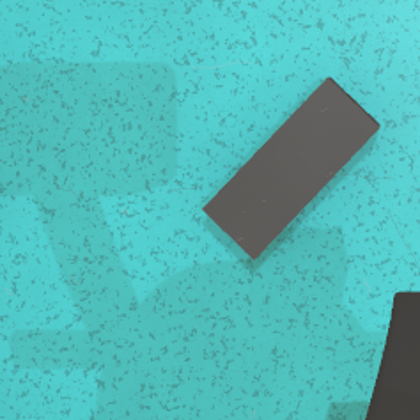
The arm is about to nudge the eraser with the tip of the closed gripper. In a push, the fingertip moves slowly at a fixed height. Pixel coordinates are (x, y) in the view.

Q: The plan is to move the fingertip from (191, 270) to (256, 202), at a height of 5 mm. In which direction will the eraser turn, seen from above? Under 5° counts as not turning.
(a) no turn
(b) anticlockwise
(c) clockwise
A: a
